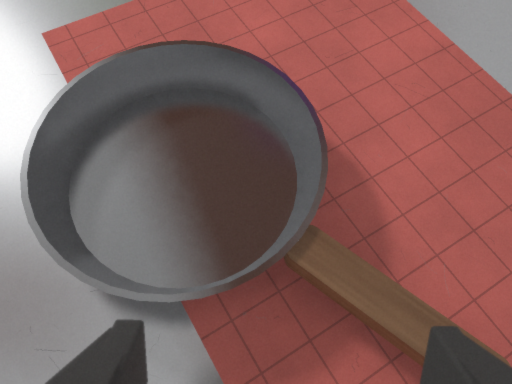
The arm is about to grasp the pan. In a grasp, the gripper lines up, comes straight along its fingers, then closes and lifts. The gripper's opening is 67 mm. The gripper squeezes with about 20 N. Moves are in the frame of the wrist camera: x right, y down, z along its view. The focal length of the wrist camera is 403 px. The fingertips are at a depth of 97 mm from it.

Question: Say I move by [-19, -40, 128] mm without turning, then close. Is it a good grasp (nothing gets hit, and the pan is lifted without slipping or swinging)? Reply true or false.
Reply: false

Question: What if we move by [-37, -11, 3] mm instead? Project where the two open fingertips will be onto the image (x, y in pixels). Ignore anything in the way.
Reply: [2, 301] and [272, 307]
